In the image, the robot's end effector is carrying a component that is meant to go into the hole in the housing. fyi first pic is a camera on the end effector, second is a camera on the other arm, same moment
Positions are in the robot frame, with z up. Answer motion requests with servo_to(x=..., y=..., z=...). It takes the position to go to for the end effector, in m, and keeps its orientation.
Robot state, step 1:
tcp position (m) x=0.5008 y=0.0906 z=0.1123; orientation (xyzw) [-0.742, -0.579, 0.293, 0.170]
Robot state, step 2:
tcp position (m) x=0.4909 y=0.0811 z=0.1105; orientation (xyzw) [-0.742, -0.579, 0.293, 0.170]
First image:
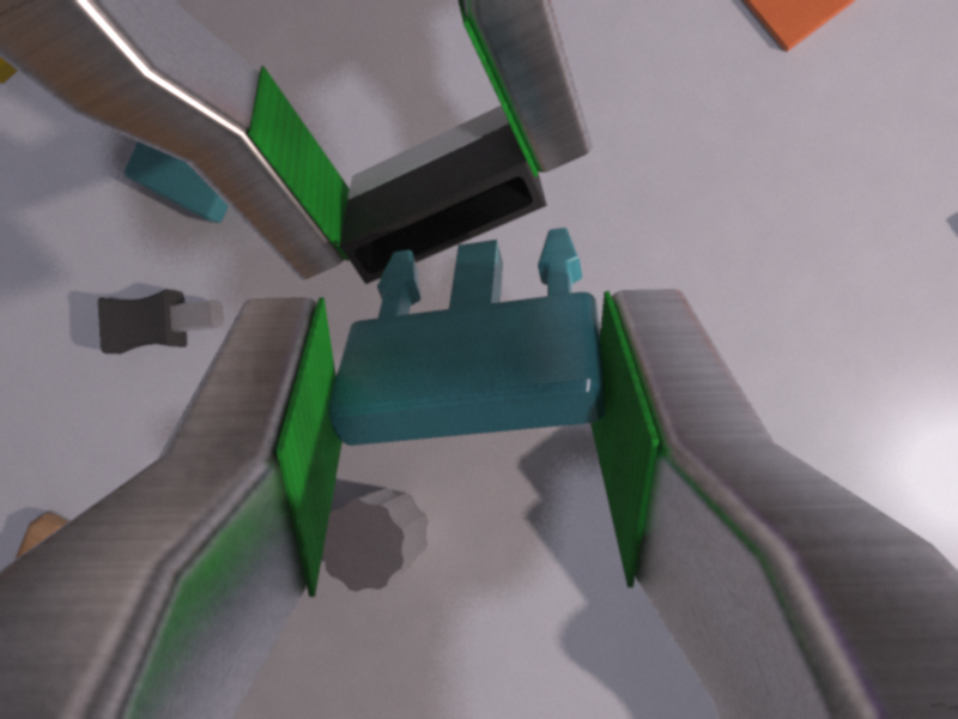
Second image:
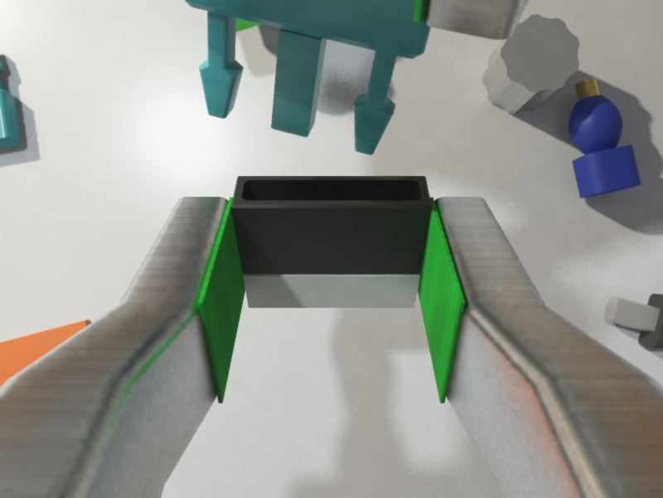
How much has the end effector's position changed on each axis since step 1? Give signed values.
x=-0.0099 y=-0.0095 z=-0.0018

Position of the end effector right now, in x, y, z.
x=0.4909 y=0.0811 z=0.1105

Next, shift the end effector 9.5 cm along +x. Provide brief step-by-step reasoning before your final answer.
Now at x=0.4909 y=0.0811 z=0.1105
Move by x=0.0950 y=0.0000 z=0.0000
x: 0.4909 + 0.0950 = 0.5859
y: 0.0811 + 0.0000 = 0.0811
z: 0.1105 + 0.0000 = 0.1105
Final answer: servo_to(x=0.5859, y=0.0811, z=0.1105)
